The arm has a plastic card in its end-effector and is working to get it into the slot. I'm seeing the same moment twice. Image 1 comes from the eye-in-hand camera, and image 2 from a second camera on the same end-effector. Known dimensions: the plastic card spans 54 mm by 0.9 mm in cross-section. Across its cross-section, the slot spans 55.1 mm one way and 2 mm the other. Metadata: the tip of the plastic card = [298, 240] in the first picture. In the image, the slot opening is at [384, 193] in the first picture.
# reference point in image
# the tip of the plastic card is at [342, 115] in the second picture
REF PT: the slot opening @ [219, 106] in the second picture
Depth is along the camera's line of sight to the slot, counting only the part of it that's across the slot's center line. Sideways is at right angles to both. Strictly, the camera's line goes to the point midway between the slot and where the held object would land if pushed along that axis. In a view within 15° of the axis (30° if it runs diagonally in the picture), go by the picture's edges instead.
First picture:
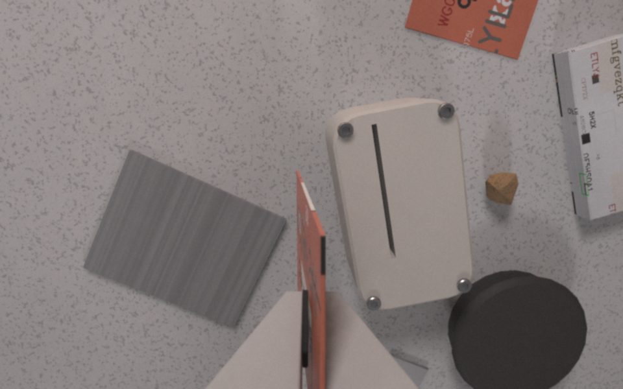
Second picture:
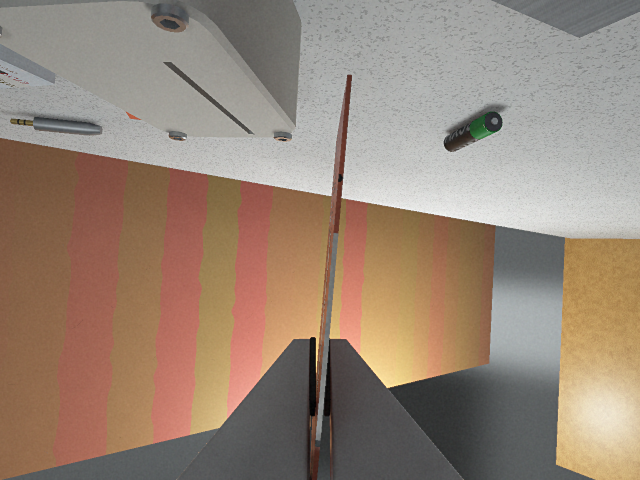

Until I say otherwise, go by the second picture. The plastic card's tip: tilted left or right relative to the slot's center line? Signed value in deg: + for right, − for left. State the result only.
1.2

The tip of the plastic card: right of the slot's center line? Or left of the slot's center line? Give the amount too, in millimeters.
31.8 mm right

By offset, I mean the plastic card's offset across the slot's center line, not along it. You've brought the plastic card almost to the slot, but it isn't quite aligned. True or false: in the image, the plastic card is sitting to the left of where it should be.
False

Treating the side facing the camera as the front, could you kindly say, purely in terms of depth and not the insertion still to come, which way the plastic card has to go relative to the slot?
Toward the back

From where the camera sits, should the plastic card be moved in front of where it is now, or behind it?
behind

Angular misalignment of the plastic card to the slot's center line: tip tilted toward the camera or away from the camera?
toward

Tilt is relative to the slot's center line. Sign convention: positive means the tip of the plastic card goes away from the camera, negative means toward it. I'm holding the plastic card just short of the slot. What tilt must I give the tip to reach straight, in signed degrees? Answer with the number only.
3.1

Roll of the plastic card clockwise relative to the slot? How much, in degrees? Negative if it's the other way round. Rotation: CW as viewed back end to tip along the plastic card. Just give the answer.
10.5

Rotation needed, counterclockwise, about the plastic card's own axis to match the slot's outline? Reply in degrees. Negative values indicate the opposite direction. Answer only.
10.5
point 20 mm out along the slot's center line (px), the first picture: [396, 207]
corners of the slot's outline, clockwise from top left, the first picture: [371, 125], [376, 124], [395, 256], [391, 257]
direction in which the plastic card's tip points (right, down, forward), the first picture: [-0.09, -0.19, 0.98]
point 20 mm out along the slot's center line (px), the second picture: [214, 177]
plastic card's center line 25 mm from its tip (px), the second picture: [333, 218]
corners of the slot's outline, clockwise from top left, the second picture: [163, 63], [172, 62], [254, 133], [248, 133]
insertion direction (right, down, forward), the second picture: [0.06, -1.00, 0.03]
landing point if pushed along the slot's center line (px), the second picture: [343, 91]
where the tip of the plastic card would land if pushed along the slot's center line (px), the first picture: [297, 235]

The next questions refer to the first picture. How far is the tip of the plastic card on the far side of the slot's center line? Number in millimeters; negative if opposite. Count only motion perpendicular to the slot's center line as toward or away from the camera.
1.5

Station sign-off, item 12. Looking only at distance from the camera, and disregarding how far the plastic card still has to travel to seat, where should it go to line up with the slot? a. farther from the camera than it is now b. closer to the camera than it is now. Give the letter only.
b
